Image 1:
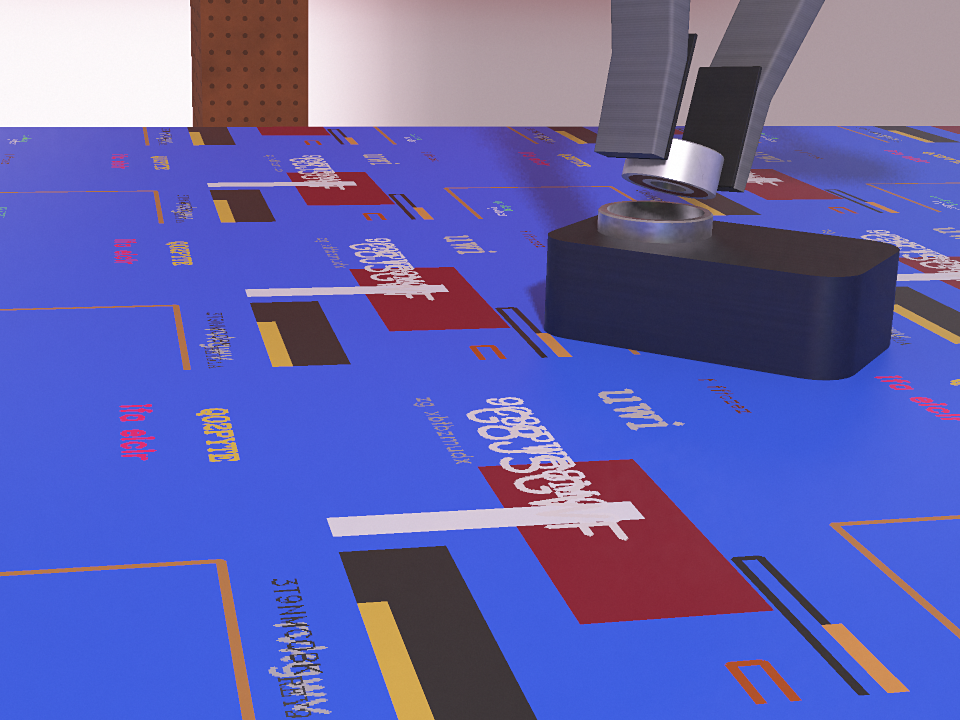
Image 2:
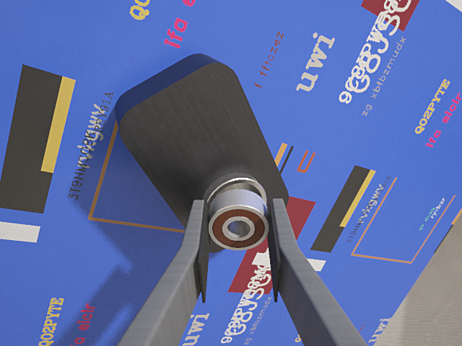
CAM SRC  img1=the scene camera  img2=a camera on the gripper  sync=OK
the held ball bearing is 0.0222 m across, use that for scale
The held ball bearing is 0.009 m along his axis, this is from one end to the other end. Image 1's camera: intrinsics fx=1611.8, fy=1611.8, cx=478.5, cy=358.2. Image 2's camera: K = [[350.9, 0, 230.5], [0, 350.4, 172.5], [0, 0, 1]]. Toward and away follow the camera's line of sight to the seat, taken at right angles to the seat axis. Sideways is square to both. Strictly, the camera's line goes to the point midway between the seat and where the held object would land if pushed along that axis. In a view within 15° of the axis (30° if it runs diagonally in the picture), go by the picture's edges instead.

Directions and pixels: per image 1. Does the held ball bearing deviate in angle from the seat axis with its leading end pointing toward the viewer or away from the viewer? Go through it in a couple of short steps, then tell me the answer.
If it were straight, the held ball bearing would be seen about 81° from end-on
It's seen about 99° from end-on
Its tail end leans 99 - 81 = 18° away from the viewer, so its leading end points toward the viewer
Final answer: toward
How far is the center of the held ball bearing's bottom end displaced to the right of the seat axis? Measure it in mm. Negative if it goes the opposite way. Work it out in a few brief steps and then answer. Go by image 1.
Leading end at x=668, y=186, seat at x=655, y=210
Gap along the axis ≈ 5.9 mm
Pushed straight in, it lands at x=666, y=211
Its miss has a component of 11.2 px to the right
Scale that way ≈ 4.32 px/mm
Offset = 11.2 / 4.32 = 2.6 mm
Final answer: +2.6
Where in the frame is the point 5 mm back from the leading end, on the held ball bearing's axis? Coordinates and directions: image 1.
x=673, y=165
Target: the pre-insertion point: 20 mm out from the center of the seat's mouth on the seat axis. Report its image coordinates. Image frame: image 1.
x=660, y=124
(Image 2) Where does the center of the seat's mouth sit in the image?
x=236, y=208
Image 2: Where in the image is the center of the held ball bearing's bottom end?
x=238, y=212
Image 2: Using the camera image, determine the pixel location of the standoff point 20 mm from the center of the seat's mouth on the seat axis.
x=256, y=237
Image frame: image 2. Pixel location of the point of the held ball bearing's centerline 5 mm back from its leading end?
x=238, y=221
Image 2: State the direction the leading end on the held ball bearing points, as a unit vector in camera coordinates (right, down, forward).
[0.01, -0.56, 0.83]
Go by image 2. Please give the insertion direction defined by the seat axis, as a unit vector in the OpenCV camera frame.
[-0.34, -0.43, 0.84]
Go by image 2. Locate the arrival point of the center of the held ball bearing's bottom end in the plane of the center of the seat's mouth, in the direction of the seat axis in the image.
x=232, y=204
